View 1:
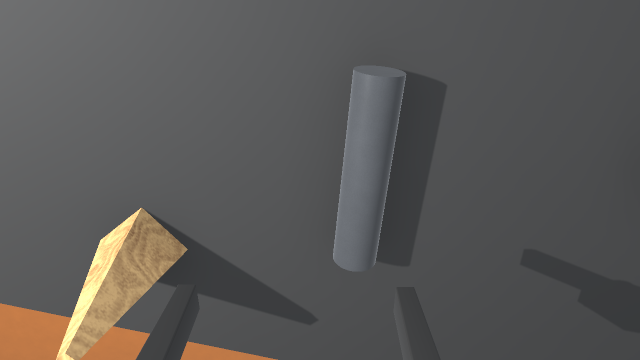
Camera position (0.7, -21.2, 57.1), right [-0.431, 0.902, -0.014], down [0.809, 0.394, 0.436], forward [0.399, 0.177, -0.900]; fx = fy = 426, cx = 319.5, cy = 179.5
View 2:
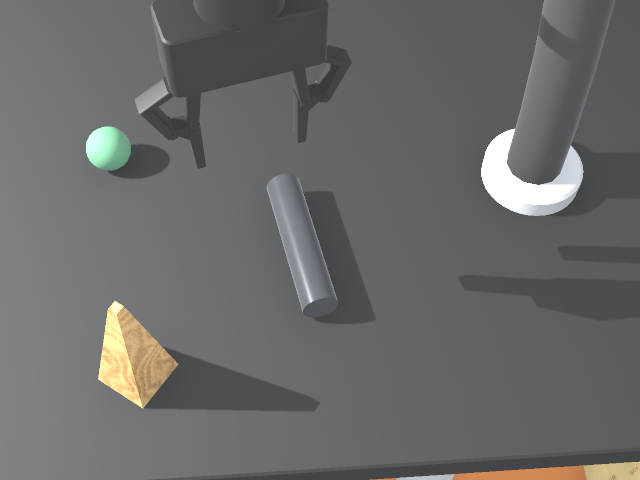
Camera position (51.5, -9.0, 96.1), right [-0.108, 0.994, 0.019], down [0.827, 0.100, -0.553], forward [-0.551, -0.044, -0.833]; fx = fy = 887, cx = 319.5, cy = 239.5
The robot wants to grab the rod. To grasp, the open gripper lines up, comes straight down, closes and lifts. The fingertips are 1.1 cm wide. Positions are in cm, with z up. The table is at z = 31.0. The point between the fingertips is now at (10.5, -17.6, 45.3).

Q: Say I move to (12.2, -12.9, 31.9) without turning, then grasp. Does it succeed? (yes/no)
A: yes

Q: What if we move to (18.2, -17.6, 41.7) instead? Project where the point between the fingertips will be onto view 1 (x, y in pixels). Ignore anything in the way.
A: (238, 356)

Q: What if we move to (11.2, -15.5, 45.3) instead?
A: (341, 332)

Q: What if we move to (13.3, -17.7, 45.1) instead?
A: (266, 345)
